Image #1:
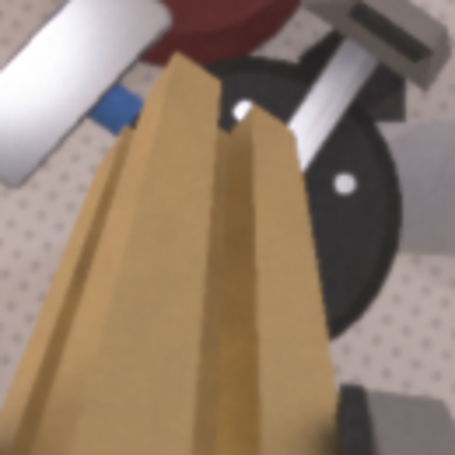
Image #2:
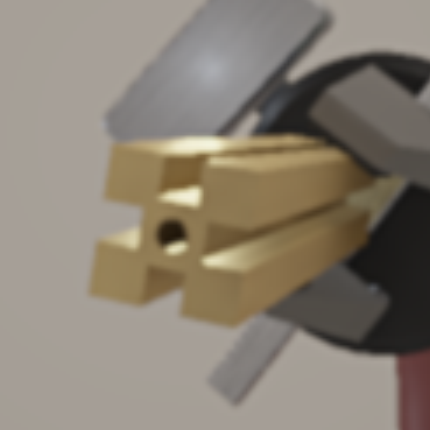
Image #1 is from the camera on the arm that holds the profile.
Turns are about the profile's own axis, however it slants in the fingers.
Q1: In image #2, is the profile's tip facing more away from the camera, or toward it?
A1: Toward
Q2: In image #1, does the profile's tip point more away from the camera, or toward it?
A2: Away
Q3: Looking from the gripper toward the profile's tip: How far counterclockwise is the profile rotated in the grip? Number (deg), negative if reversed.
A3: -27
